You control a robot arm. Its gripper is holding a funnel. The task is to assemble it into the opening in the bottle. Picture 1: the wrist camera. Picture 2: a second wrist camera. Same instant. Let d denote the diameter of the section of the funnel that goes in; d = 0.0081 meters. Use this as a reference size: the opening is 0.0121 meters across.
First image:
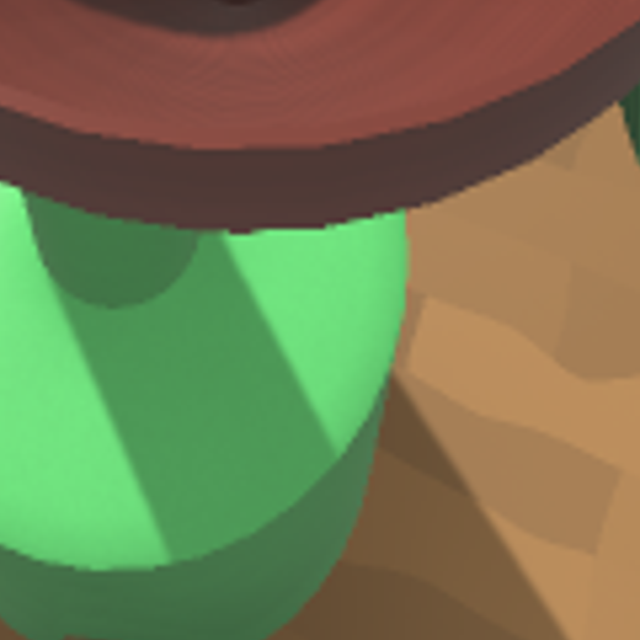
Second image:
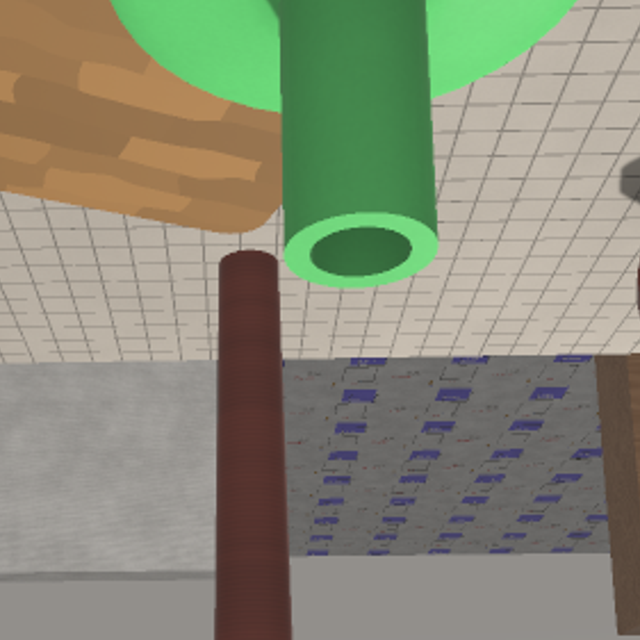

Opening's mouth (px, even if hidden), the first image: (97, 97)
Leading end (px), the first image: (240, 196)
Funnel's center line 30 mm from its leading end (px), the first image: (238, 59)
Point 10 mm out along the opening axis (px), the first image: (90, 55)
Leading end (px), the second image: (248, 264)
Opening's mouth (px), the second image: (360, 252)
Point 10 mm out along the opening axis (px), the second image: (363, 330)
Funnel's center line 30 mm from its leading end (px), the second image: (252, 531)
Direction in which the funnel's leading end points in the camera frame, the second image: [0.00, -0.98, 0.22]
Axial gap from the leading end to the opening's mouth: 7.1 mm
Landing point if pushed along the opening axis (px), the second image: (248, 205)
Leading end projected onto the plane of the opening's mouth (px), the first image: (240, 223)
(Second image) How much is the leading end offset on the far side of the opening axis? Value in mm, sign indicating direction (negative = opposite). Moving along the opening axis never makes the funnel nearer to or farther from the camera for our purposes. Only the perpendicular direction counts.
-12.1
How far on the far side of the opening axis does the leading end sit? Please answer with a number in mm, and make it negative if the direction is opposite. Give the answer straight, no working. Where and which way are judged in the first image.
-12.7
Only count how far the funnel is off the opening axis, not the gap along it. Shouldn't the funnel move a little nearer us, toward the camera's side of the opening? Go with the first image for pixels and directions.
No
